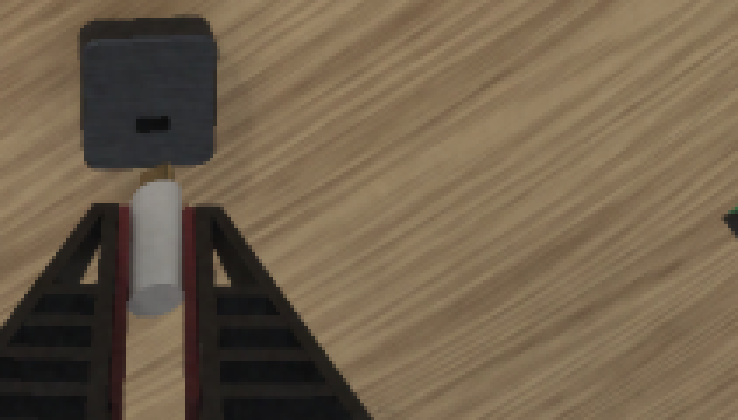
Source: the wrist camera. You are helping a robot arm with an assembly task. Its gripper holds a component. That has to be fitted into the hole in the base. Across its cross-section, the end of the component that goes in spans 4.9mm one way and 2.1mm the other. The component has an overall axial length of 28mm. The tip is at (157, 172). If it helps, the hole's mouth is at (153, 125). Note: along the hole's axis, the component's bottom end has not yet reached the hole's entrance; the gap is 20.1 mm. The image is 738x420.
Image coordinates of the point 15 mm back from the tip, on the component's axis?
(156, 237)
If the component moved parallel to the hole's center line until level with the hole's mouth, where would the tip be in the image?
(143, 106)
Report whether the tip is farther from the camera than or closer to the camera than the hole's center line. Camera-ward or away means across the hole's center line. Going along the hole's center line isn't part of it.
Closer
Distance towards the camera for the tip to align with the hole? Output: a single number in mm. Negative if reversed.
-4
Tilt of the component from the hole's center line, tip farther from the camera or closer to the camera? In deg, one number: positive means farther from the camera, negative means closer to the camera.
-3
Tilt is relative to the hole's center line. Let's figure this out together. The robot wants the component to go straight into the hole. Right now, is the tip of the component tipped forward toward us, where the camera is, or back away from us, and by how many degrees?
Forward toward us, 3 degrees.
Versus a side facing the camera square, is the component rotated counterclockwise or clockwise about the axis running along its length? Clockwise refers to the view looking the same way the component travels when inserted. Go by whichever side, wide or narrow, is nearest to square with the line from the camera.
Counterclockwise
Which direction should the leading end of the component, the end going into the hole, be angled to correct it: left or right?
left
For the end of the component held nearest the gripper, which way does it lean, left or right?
left
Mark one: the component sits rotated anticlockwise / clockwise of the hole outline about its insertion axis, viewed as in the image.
anticlockwise
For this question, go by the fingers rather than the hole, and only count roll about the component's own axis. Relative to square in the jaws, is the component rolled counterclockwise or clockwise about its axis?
Counterclockwise
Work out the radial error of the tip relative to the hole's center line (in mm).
4
